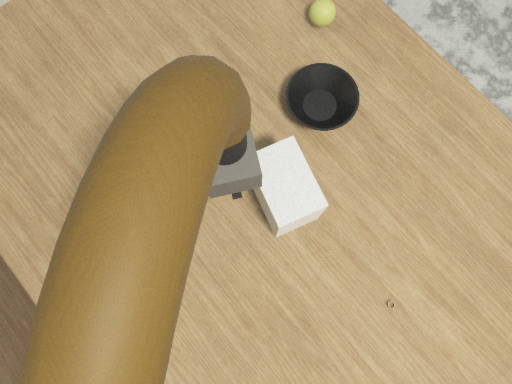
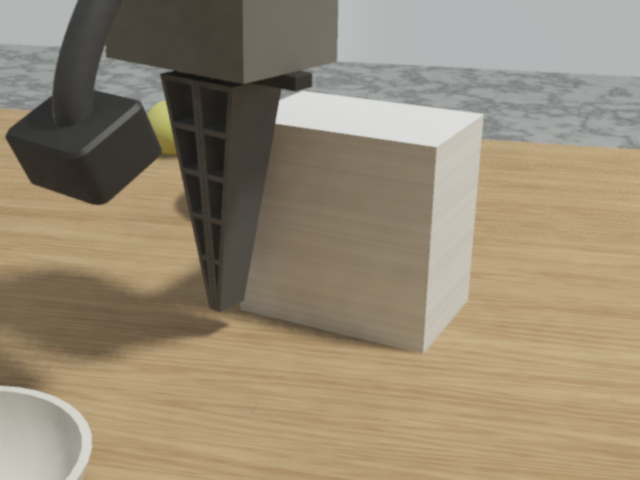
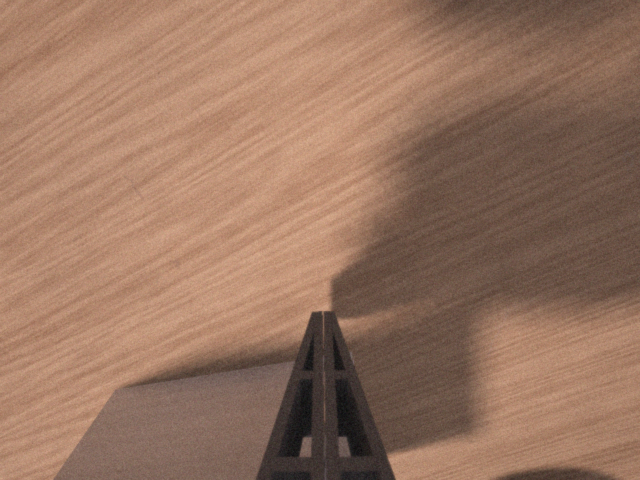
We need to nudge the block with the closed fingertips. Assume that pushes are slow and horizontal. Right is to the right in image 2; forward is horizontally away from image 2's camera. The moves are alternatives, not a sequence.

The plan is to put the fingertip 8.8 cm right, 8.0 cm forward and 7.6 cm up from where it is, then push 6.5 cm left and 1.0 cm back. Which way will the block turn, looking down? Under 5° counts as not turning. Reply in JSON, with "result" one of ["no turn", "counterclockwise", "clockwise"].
{"result": "counterclockwise"}

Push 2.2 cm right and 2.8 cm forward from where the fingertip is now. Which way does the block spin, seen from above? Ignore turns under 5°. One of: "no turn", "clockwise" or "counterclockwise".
clockwise

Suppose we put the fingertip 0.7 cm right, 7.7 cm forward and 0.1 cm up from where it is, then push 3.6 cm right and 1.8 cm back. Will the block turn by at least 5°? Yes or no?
Yes
